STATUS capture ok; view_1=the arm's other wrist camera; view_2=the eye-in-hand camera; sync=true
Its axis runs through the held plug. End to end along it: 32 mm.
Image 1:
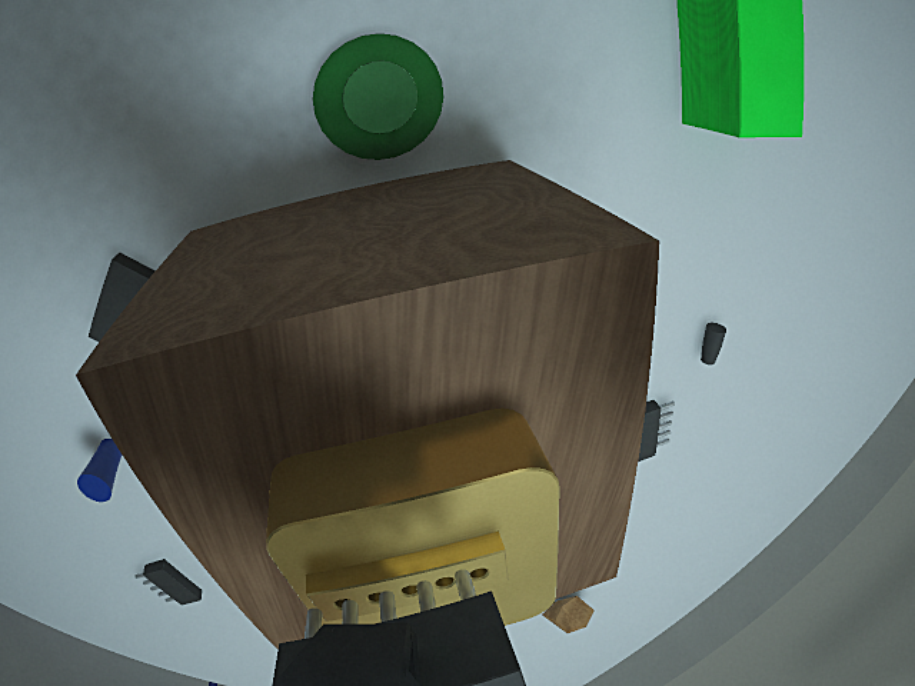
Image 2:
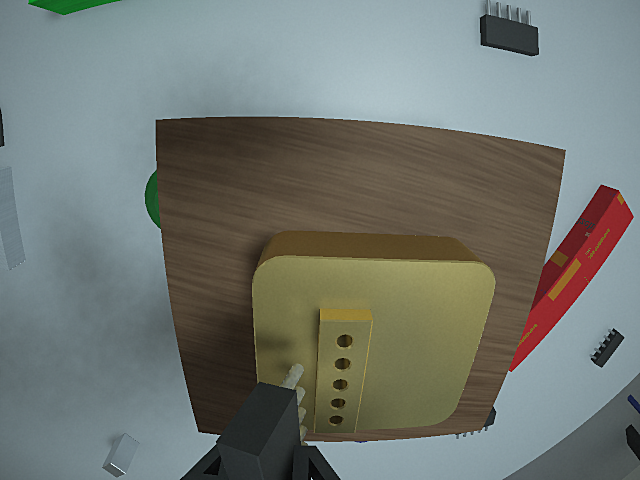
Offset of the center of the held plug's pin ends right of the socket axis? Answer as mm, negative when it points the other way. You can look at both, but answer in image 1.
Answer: -5.3
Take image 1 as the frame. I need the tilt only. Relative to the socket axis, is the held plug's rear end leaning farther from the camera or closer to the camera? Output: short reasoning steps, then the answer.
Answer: If it were straight, the held plug would be seen about 59° from end-on
It's seen about 40° from end-on
Its rear end leans 59 - 40 = 19° closer to the camera, so its leading end points farther from the camera
=> Closer
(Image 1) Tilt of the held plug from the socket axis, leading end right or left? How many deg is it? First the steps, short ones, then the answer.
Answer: Leading end at (386, 596)
10 mm back along its center line: (389, 629)
If it were straight, that would be at (393, 638)
The difference has a component of 2.3 px left
At about 5.24 px/mm, that's 2.3 / 5.24 = 0.4 mm
Its rear end leans asin(0.4 / 10) = 2° that way, so its leading end points right
=> 2° right
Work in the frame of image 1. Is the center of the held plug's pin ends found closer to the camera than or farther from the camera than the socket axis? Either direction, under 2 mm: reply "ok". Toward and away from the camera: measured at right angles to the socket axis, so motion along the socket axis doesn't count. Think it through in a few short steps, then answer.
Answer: Image 1: leading end at (386, 596), socket at (411, 591)
Image 2: leading end at (301, 410), socket at (340, 385)
Let g be the gap along the axis, d the offset away from image 1's camera, and s the offset to the right in image 1
s ≈ -5.3 mm
In image 1 it looks 0.3 mm out along the axis: 0.85 g + 0.52 d + 0.01 s = 0.3
In image 2 it looks -11.5 mm across the axis (right is positive): 0.96 d + 0.27 s = -11.5
Solving: g = 6.8 mm, d = -10.5 mm
=> Closer
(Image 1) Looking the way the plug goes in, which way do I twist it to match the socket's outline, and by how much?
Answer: Clockwise, 4°
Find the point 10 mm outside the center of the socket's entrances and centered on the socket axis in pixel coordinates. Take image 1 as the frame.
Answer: (418, 628)
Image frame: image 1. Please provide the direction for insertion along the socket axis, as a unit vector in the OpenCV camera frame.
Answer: [-0.22, -0.49, 0.84]
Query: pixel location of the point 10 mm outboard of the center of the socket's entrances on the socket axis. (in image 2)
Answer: (342, 410)
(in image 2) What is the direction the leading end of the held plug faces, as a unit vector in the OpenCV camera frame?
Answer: [0.30, -0.30, 0.90]
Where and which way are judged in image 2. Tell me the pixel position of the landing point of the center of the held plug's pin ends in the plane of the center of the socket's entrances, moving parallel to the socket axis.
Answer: (301, 394)
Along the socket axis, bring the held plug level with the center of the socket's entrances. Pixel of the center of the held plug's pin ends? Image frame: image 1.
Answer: (382, 570)
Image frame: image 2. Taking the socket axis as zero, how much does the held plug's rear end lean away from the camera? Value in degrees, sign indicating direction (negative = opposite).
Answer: -1
